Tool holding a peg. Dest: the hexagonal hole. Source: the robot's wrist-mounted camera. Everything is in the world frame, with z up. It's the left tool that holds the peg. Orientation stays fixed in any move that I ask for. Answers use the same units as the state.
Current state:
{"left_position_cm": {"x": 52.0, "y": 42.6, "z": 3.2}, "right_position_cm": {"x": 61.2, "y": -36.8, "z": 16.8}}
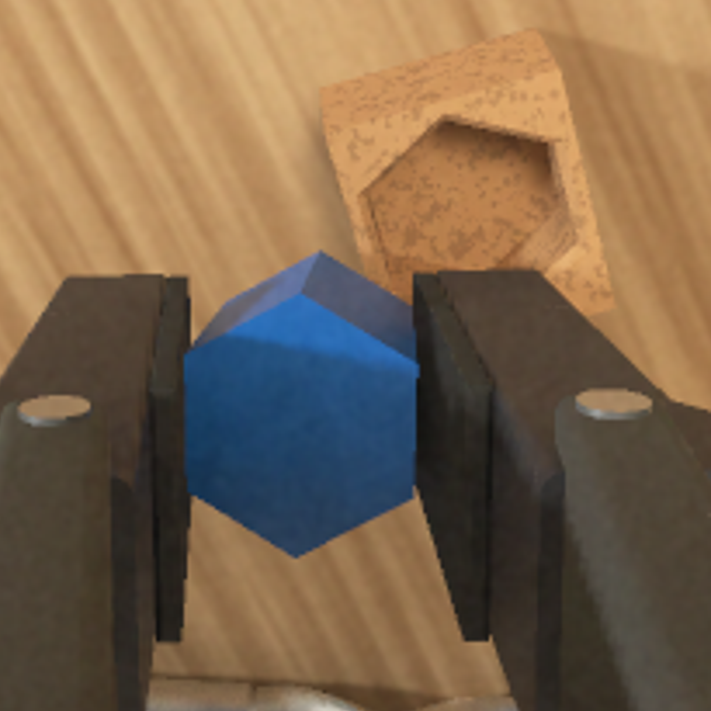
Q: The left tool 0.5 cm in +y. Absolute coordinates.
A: {"x": 52.0, "y": 43.1, "z": 3.2}
